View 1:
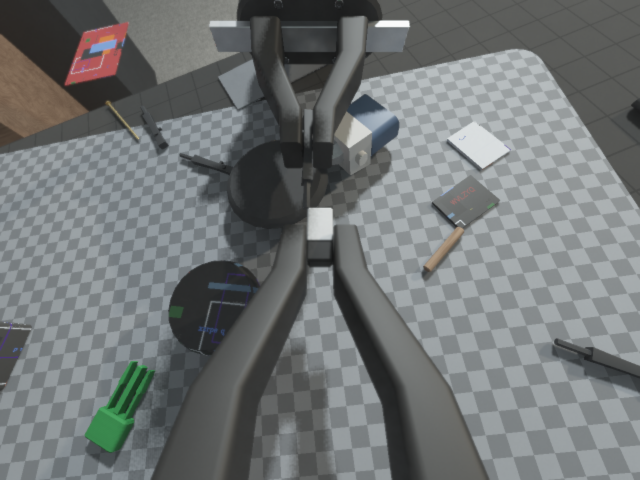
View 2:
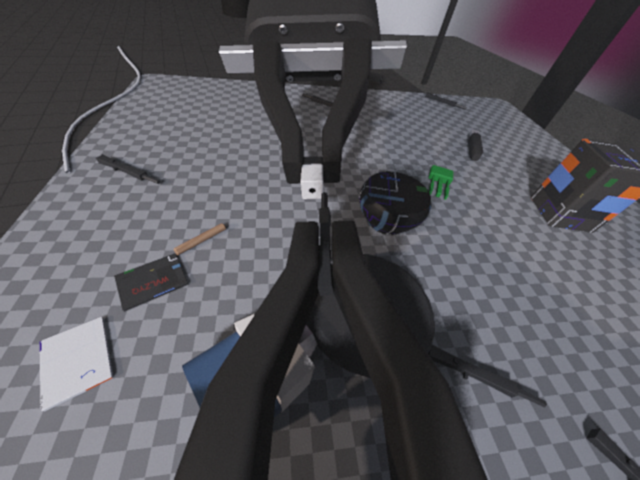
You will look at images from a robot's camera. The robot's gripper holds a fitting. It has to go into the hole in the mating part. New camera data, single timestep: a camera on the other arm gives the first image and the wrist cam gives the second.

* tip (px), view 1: [306, 208]
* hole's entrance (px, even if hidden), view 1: [320, 213]
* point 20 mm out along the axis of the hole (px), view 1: [320, 176]
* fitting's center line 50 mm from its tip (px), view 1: [308, 123]
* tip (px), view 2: [324, 194]
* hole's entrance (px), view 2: [312, 190]
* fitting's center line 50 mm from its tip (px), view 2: [325, 277]
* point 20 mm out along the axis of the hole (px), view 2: [311, 217]
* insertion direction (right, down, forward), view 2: [0.00, -0.74, 0.67]
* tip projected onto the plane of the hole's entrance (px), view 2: [324, 190]
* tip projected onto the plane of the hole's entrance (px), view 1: [306, 213]

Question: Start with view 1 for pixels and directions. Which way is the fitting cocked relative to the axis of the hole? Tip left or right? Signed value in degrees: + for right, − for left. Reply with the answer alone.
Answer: 0

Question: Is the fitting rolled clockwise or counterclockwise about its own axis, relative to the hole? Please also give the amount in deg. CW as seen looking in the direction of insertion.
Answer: Can't tell exactly from this view: probably between 1° counterclockwise and 42° counterclockwise. A closer look or another angle would help.
